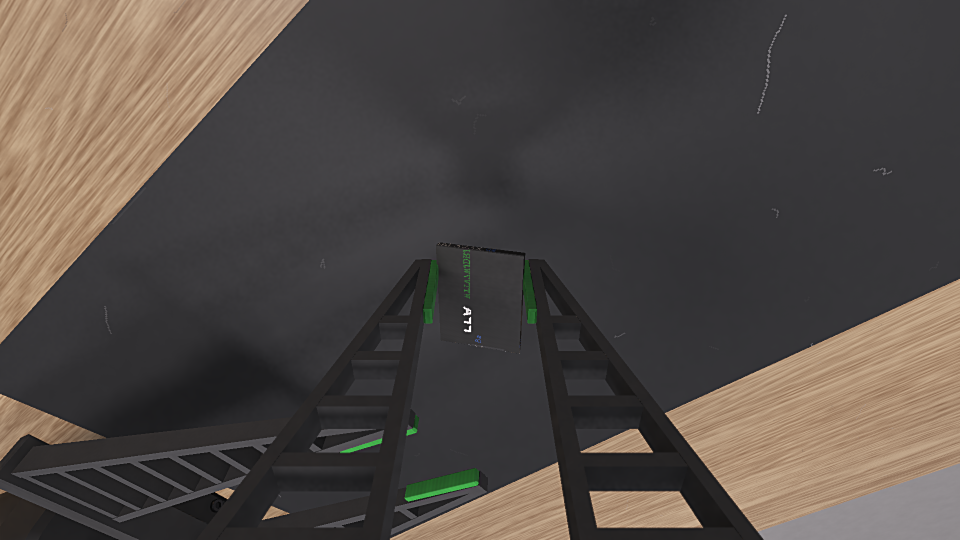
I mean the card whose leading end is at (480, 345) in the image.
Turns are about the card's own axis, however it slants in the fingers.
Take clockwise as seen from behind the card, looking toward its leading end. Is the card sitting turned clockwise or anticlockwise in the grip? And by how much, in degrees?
15 deg clockwise
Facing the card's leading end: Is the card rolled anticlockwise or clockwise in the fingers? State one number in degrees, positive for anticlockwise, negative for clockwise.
15
